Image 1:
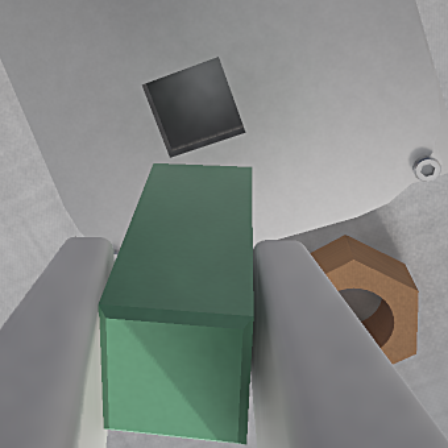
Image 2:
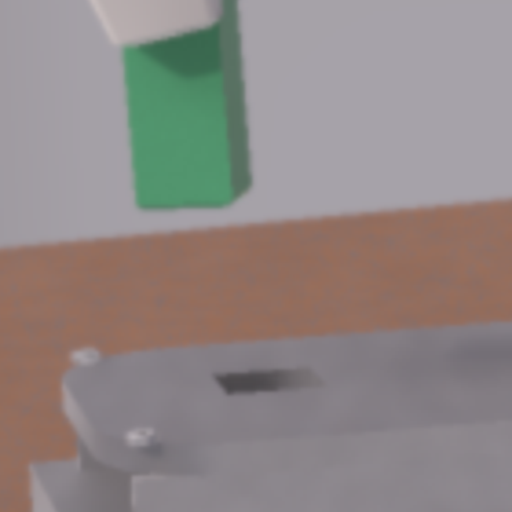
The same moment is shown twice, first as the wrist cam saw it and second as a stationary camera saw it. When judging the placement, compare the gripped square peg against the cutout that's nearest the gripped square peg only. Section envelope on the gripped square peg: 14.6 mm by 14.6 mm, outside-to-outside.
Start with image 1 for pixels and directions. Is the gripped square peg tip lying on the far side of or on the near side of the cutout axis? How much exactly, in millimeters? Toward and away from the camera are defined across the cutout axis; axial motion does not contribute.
Far side, 8.3 mm
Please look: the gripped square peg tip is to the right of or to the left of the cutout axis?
Right
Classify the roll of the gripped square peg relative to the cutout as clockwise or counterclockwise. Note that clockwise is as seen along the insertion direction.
Clockwise
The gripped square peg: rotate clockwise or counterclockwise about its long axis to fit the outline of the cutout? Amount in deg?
Counterclockwise, 21°
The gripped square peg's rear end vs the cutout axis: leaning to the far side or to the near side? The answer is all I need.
Far side
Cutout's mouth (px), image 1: (193, 108)
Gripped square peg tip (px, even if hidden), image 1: (201, 207)
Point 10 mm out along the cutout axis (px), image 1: (189, 121)
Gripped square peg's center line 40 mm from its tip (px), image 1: (176, 358)
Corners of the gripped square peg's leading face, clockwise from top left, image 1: (160, 167), (245, 170), (242, 247), (160, 243)
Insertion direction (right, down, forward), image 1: [0.19, -0.31, 0.93]
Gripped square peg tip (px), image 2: (195, 202)
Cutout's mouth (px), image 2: (269, 380)
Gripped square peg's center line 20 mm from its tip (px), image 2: (183, 66)
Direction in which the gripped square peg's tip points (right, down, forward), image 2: [0.06, 0.96, 0.27]
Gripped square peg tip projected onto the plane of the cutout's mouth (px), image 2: (205, 385)
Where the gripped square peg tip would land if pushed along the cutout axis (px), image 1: (210, 156)
